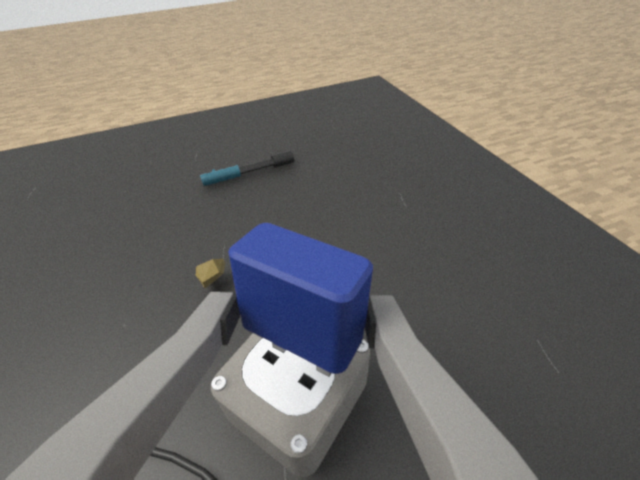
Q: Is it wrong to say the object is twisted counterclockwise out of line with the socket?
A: No
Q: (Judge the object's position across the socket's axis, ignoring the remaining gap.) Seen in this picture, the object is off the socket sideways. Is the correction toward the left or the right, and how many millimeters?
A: Toward the left, 7 mm
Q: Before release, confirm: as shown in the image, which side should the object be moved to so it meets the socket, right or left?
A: Left
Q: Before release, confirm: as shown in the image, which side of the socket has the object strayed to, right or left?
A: Right
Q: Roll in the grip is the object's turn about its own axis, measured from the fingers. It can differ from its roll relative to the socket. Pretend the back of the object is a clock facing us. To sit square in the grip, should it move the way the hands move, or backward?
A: It should move backward, 29°.
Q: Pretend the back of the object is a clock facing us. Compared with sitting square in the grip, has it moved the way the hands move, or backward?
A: It has moved the way the hands move, 29°.
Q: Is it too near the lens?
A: Yes
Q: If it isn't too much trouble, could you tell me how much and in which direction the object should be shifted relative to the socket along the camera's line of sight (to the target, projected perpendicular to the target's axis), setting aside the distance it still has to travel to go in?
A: 7 mm away from the camera
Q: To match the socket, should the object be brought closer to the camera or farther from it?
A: Farther
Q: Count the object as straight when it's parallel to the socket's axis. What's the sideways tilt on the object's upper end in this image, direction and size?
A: Right, 5°
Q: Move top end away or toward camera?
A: toward
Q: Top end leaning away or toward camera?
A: away
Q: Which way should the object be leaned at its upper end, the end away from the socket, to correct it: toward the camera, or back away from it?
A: Toward the camera
